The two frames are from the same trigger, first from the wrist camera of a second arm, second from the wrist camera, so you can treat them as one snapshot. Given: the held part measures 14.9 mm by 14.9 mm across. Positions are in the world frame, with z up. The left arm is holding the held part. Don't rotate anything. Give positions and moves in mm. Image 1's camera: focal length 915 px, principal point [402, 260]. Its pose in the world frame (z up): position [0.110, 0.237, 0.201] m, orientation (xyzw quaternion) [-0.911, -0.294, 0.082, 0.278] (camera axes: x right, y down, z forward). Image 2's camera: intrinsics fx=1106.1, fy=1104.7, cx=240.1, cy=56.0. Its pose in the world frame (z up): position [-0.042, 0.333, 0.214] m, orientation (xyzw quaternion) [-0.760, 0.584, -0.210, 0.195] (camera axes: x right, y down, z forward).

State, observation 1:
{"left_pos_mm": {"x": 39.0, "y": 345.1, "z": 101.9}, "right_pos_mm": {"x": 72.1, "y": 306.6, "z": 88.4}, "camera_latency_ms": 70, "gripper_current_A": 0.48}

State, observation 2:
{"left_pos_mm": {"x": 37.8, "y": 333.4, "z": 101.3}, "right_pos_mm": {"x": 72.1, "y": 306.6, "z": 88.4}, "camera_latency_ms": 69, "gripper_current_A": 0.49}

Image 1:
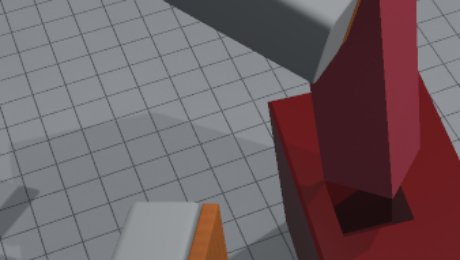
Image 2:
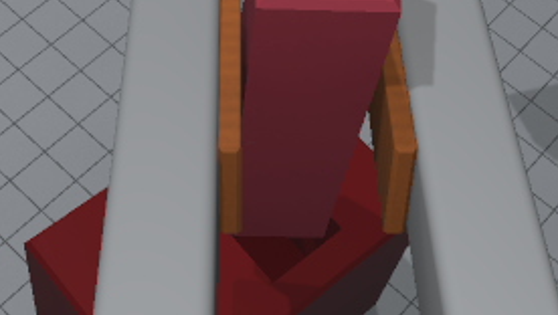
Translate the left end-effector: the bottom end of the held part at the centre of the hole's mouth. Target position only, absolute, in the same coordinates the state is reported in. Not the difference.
{"x": 37.8, "y": 331.7, "z": 91.7}

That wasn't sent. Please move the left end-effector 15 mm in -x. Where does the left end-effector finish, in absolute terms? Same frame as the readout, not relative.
{"x": 22.8, "y": 333.4, "z": 101.3}

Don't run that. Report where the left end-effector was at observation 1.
{"x": 39.0, "y": 345.1, "z": 101.9}
